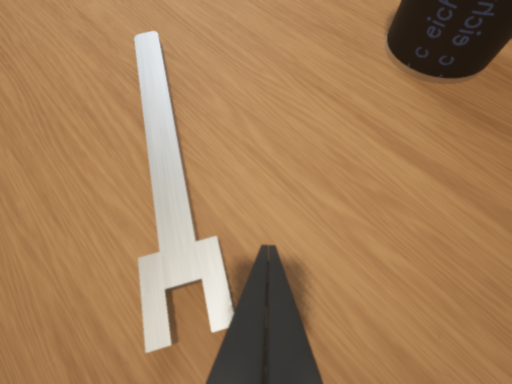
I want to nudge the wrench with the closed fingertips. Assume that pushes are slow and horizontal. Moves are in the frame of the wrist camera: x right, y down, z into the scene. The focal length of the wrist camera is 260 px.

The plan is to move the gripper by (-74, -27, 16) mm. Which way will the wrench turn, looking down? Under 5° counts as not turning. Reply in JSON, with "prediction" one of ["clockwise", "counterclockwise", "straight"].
{"prediction": "clockwise"}

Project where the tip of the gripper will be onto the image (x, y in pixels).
(139, 197)
